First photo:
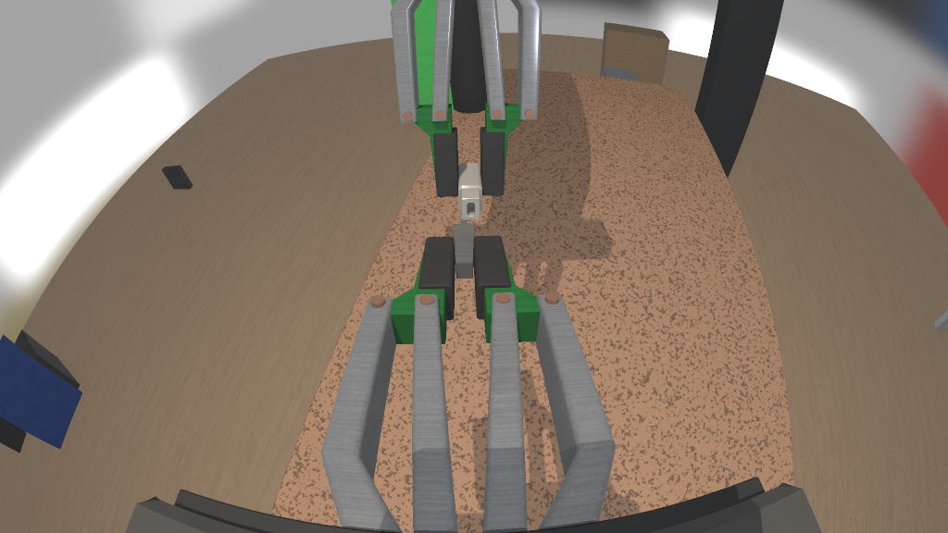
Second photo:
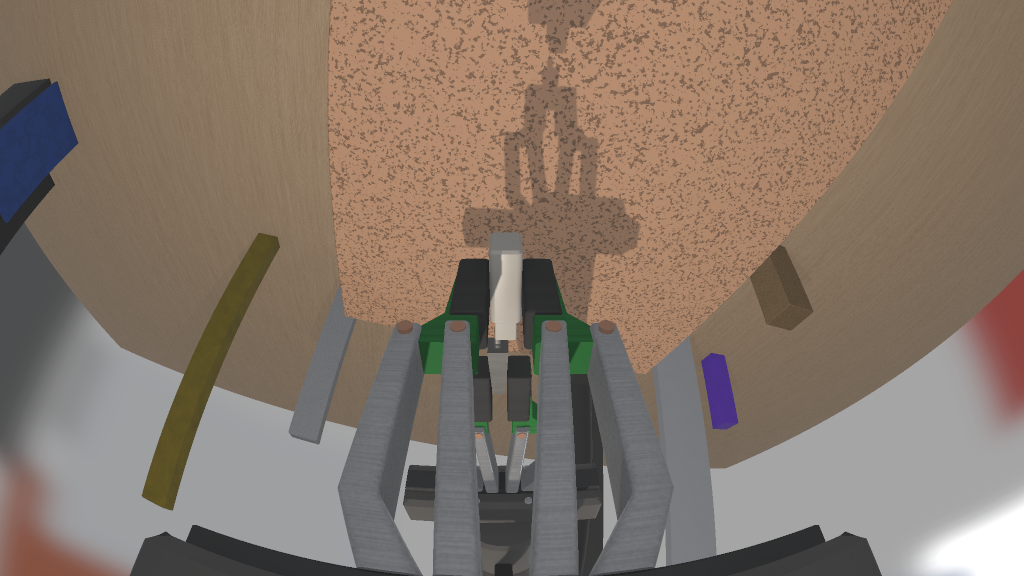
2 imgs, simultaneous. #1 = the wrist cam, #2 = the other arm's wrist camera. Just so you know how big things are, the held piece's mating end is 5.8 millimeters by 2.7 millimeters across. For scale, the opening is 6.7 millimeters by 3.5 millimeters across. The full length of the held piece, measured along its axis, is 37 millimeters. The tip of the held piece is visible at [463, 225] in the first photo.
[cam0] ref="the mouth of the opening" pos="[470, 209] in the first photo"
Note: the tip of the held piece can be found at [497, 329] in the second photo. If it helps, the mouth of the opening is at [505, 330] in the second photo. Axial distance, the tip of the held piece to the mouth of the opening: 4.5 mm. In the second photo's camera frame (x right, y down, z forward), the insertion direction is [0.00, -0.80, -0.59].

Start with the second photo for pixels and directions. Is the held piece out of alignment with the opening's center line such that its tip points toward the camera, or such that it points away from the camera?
away

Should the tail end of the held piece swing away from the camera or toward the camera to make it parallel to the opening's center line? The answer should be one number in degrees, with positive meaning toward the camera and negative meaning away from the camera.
-3

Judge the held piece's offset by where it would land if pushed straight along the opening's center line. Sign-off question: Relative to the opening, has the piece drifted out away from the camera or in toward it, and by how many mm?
Out away from the camera, 5.6 mm
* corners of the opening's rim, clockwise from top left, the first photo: [466, 203], [474, 203], [474, 215], [467, 215]
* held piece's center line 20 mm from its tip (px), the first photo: [464, 247]
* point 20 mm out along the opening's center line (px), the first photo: [471, 232]
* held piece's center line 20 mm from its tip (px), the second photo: [498, 363]
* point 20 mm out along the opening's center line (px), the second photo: [505, 363]
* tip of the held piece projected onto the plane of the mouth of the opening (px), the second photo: [497, 321]
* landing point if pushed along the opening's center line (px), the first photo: [463, 220]

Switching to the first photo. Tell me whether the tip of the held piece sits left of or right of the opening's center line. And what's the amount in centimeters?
0.35 cm left
